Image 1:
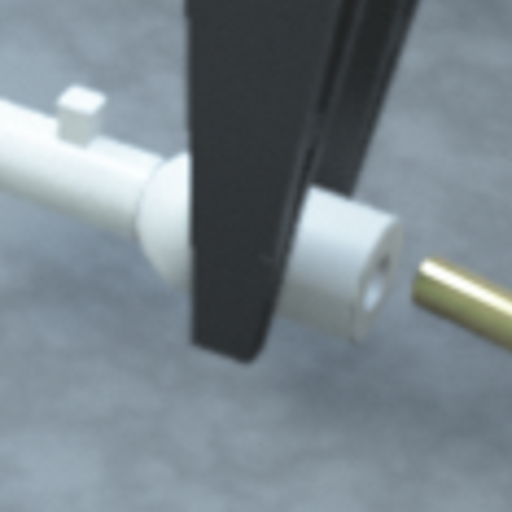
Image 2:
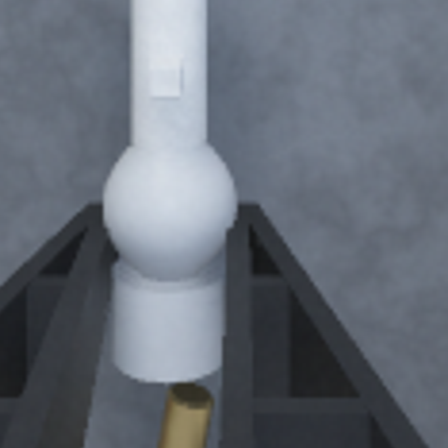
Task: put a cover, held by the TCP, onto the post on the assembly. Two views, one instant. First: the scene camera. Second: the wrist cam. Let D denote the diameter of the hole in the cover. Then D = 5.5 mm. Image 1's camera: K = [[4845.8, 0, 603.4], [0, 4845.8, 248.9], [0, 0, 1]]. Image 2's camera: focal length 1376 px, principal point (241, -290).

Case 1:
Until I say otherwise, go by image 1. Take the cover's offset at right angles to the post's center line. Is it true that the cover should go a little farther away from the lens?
Yes
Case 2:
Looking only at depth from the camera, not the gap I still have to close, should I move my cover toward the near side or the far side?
Toward the far side.
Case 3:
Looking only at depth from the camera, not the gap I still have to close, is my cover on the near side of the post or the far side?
It's on the near side.
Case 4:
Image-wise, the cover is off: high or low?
Low
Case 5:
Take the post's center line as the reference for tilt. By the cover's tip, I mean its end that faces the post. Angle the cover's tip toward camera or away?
toward
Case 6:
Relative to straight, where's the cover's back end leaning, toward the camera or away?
It's leaning toward the camera.
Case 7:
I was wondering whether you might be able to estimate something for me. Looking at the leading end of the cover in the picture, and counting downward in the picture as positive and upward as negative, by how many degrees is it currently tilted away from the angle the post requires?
-6°
